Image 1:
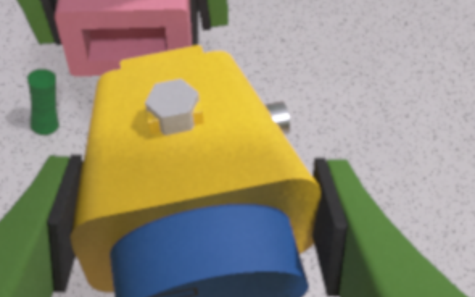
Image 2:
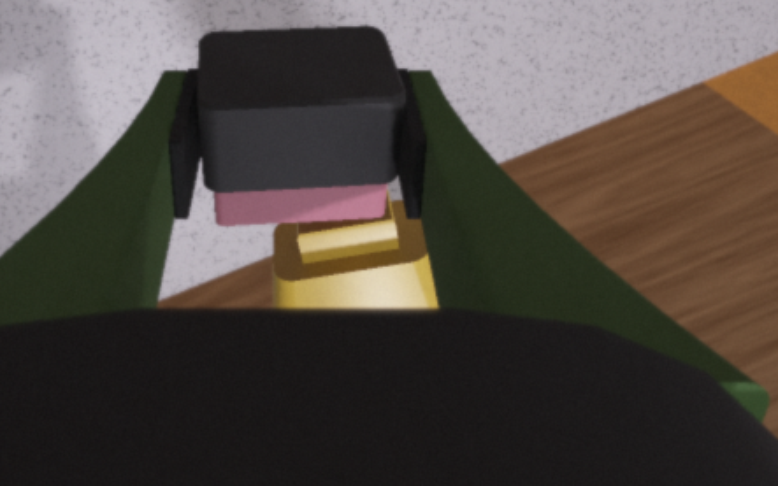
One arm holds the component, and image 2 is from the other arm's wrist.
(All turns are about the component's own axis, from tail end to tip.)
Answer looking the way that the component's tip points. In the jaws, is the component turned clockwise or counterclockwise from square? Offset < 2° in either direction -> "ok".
counterclockwise

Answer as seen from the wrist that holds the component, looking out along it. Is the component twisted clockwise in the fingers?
no
